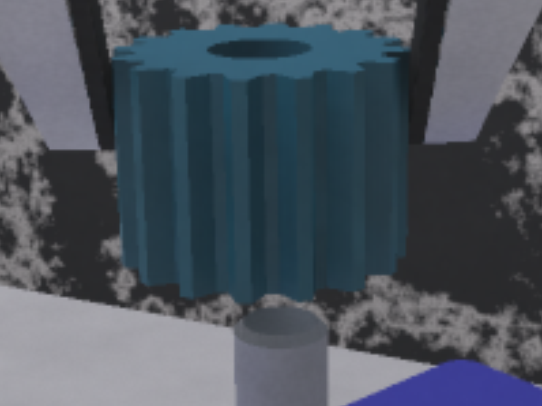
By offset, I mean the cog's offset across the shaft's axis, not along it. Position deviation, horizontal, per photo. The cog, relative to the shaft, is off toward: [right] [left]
Left

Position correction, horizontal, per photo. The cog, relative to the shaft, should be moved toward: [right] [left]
Right
